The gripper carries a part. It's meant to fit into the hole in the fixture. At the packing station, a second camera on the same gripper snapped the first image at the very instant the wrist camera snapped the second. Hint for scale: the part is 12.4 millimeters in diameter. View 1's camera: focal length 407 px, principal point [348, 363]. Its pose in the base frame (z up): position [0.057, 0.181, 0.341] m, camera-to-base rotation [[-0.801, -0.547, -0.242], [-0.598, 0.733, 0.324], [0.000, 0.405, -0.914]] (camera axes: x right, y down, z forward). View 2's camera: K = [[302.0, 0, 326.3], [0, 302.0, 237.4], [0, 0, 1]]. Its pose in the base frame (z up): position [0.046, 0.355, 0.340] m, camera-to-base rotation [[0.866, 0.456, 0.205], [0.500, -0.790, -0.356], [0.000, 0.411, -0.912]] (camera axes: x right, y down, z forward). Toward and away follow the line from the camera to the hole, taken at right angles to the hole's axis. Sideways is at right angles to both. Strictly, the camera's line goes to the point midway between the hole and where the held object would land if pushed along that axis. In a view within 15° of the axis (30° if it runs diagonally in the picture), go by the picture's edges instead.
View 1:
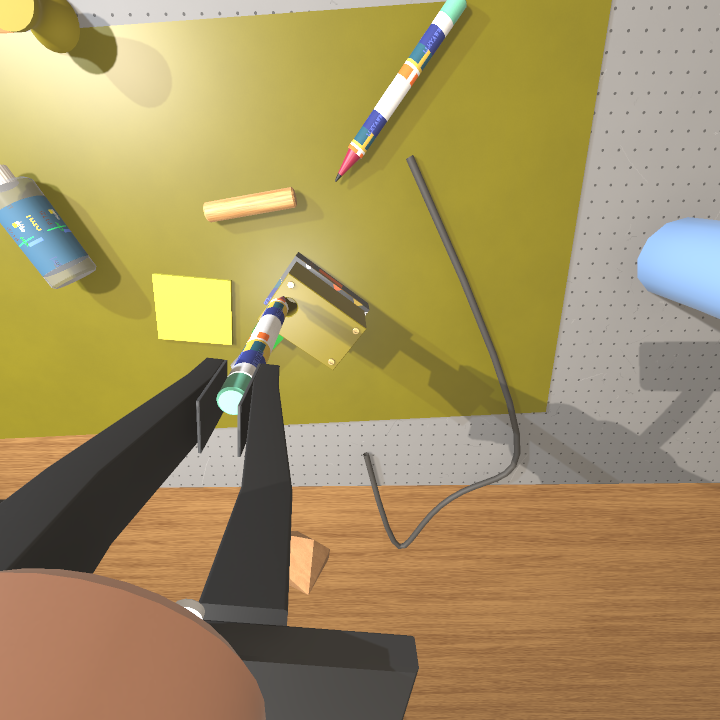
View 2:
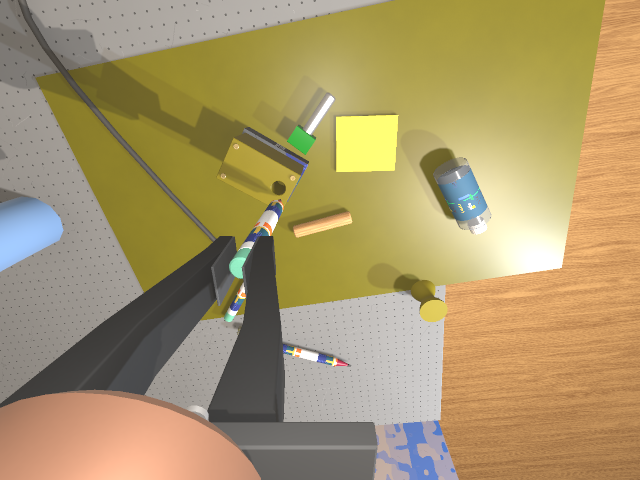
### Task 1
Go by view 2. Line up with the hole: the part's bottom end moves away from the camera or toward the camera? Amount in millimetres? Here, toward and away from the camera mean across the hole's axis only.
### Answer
toward, 6.7 mm

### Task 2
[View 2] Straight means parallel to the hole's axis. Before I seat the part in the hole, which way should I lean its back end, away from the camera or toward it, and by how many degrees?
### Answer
Away from the camera, by 2 degrees.

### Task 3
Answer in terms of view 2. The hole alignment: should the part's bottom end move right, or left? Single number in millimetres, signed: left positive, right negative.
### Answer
+6.5

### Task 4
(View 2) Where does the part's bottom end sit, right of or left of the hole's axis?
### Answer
right

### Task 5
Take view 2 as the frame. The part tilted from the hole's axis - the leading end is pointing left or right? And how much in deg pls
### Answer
right, 1 degree

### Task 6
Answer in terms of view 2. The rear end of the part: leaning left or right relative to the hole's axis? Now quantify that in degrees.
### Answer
left, 1 degree
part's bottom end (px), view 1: [283, 296]
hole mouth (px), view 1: [287, 307]
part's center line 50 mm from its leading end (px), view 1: [271, 322]
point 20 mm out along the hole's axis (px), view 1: [283, 315]
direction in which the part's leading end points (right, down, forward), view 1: [0.00, -0.44, 0.90]
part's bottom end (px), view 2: [280, 199]
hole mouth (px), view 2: [278, 188]
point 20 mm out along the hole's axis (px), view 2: [274, 194]
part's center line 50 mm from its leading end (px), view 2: [270, 216]
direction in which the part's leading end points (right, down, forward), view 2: [0.01, -0.38, 0.93]
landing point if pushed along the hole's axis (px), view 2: [281, 197]
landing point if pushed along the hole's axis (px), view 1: [285, 294]
